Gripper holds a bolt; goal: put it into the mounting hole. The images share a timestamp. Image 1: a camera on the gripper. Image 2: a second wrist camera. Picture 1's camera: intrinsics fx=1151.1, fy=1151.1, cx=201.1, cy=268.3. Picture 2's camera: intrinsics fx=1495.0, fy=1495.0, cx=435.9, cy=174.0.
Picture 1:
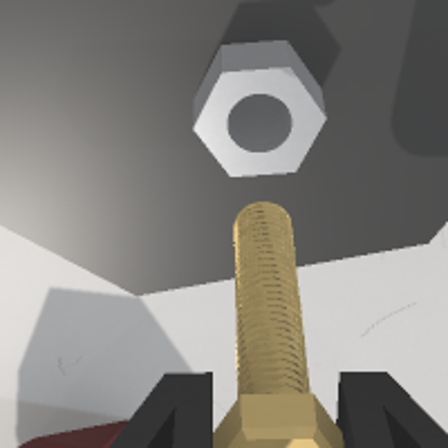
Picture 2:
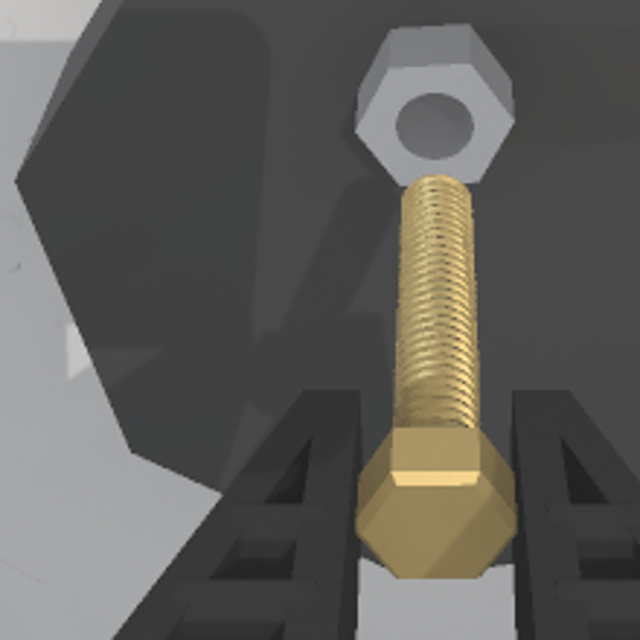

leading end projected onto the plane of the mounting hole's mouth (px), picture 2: (436, 98)
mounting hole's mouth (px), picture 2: (434, 126)

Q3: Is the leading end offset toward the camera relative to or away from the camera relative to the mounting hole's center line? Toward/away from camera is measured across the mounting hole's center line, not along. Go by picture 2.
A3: toward

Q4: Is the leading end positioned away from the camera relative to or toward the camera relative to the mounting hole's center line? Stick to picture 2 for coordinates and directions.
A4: toward
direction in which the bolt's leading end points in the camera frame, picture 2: [0.00, -0.54, 0.84]
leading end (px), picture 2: (436, 202)
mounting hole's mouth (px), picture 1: (259, 123)
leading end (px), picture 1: (262, 225)
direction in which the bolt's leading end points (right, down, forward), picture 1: [0.01, -0.54, 0.84]
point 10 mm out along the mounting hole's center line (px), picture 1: (262, 165)
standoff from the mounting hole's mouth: 17 mm
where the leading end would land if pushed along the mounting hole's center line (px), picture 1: (257, 148)
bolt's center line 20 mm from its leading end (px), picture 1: (270, 344)
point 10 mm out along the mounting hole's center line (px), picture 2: (434, 185)

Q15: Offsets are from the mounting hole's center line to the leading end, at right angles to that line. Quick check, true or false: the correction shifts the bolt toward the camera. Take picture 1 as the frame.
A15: True

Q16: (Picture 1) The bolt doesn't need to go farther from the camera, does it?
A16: No, it doesn't.
